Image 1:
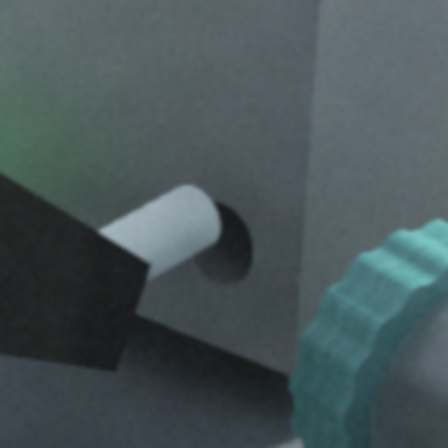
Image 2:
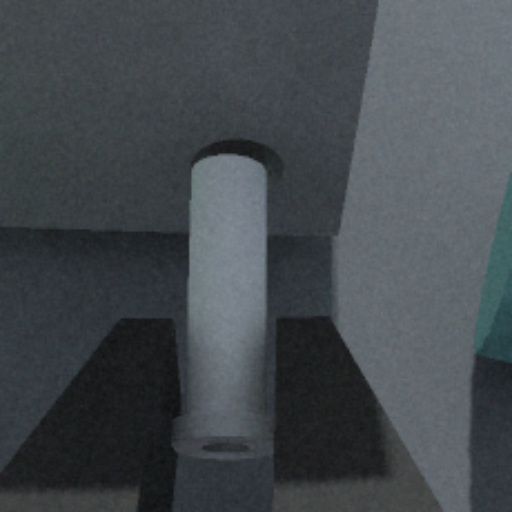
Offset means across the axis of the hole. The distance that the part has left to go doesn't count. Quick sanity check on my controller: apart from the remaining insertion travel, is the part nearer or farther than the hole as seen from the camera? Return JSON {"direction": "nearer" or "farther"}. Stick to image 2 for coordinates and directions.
{"direction": "nearer"}
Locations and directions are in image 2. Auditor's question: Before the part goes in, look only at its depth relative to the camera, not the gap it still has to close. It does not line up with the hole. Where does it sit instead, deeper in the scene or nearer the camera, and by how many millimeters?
Nearer the camera, 3.5 mm
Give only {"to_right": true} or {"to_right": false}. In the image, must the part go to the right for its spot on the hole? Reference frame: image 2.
{"to_right": true}
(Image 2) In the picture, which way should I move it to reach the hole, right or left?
right
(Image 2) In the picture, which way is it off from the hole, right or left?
left
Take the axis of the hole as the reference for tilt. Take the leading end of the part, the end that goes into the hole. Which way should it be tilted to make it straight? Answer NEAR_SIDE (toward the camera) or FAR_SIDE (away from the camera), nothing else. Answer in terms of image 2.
FAR_SIDE
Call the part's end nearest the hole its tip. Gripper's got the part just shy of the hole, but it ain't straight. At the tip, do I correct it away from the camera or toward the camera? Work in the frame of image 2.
Away
